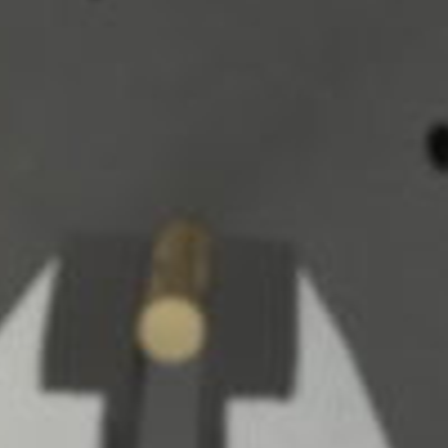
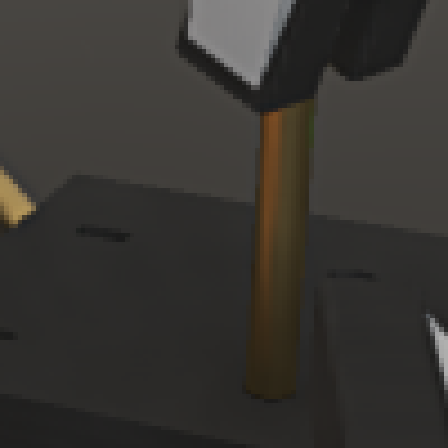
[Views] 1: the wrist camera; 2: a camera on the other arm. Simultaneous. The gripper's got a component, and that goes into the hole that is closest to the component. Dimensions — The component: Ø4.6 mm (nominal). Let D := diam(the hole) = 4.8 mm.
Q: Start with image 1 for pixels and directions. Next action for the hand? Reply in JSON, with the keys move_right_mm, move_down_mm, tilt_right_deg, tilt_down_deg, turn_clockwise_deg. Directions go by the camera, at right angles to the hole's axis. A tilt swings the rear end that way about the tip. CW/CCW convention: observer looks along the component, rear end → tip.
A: {"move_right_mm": 0.0, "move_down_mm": -0.1, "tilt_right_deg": 0, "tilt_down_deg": 0, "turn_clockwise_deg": 0}

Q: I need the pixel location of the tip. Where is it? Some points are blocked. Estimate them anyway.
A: (186, 241)

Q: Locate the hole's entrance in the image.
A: (186, 240)

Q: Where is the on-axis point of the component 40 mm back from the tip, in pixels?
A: (174, 313)

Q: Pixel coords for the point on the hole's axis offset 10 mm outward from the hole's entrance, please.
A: (184, 255)

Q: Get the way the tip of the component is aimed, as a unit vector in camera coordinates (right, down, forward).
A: [0.00, -0.18, 0.98]

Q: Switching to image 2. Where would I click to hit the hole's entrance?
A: (270, 388)

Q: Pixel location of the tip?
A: (270, 387)

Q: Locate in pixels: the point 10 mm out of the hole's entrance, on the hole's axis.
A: (276, 287)

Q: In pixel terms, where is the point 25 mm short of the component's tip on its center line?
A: (287, 125)

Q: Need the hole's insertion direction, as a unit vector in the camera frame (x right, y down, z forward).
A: [-0.02, 0.90, 0.44]

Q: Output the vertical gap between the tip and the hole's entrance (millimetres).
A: 0.2 mm

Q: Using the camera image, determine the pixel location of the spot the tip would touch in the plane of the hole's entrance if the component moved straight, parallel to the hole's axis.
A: (270, 388)

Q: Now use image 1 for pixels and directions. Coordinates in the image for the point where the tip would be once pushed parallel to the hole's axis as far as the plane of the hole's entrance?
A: (186, 241)

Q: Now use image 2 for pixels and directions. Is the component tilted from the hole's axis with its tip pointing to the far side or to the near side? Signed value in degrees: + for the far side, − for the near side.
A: 0
